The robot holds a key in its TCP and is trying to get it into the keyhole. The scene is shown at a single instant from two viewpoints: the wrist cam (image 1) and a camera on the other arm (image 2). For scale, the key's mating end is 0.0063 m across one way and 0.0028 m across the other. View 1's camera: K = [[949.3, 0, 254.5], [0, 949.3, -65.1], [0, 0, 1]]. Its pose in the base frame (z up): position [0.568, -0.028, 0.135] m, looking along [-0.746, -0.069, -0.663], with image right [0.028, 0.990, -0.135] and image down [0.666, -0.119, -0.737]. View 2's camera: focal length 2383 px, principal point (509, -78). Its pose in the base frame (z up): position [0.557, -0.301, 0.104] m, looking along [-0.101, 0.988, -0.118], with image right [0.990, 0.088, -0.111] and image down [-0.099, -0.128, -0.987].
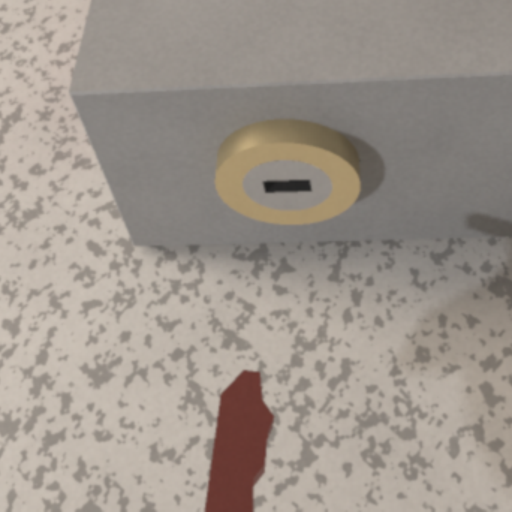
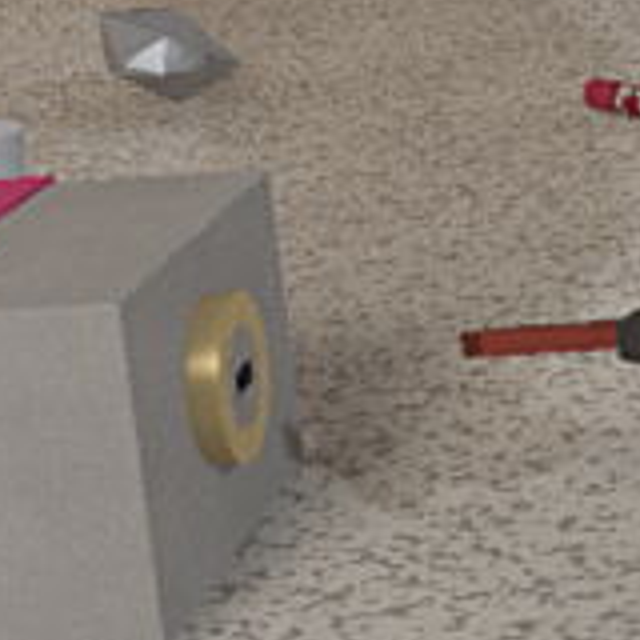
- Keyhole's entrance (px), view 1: (287, 185)
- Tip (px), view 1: (251, 376)
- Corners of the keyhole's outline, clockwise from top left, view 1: (262, 180), (310, 178), (312, 191), (265, 192)
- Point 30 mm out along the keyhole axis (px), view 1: (280, 414)
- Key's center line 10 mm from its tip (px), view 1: (240, 470)
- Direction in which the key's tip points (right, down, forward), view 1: [0.11, -0.65, 0.75]
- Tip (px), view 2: (463, 343)
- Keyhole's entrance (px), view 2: (244, 376)
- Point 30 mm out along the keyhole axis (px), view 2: (496, 362)
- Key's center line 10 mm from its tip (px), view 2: (549, 338)
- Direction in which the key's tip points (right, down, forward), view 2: [-0.96, 0.11, 0.24]
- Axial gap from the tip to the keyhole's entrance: 2.71 cm
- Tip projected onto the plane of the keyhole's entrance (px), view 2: (233, 357)
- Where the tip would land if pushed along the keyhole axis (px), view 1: (262, 172)
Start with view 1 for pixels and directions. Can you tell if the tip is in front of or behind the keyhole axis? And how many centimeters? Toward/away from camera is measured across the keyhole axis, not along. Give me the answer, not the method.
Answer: 0.28 cm in front
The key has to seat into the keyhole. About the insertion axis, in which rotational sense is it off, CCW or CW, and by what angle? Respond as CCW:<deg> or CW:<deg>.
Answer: CW:10
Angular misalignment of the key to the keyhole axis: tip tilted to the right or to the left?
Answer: Right
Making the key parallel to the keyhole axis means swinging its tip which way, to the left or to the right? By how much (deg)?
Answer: 4 degrees left
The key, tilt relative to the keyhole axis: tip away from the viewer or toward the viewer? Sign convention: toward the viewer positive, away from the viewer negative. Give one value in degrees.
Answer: -1
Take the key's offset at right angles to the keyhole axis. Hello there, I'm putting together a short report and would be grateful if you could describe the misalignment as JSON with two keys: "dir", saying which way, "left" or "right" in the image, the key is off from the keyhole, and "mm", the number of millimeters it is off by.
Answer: {"dir": "left", "mm": 3.5}
